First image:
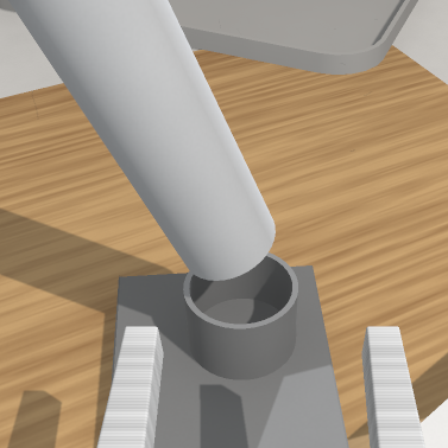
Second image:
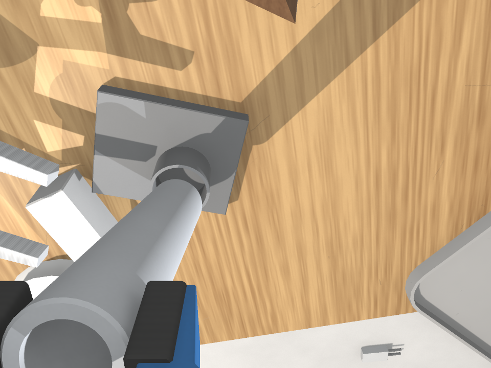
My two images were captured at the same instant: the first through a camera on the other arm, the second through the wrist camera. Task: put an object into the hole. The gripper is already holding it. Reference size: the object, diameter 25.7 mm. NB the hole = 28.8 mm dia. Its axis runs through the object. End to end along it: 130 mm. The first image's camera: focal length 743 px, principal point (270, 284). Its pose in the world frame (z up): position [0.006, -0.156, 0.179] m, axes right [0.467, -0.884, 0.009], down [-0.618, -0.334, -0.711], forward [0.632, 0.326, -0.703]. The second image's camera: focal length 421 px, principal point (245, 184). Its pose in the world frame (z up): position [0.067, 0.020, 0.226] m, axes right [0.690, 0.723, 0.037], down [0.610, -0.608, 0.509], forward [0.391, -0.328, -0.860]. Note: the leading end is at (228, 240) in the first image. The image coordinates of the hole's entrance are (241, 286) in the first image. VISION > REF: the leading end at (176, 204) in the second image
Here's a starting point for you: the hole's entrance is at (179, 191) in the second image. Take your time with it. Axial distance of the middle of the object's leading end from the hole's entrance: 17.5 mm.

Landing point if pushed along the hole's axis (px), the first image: (230, 287)
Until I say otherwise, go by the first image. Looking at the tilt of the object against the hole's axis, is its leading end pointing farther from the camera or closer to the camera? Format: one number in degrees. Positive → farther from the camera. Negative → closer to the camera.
8
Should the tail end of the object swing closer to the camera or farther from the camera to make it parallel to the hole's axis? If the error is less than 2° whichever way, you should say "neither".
Farther
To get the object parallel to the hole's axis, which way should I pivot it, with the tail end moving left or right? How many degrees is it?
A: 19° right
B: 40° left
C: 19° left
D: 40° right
A
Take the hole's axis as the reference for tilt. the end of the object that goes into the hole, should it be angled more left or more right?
left
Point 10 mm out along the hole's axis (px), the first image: (240, 259)
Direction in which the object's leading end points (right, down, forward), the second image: [0.00, -0.18, 0.98]
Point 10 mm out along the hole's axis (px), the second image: (177, 201)
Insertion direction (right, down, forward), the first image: [-0.01, 0.71, 0.70]
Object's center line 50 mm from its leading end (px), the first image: (145, 94)
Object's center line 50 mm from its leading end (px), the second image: (154, 235)
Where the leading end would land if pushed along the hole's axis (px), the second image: (179, 186)
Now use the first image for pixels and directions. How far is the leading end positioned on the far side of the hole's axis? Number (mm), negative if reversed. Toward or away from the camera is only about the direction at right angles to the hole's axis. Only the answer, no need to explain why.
-0.6
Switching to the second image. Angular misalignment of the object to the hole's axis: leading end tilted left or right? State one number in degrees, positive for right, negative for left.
7
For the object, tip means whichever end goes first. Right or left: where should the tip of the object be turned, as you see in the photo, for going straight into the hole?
left
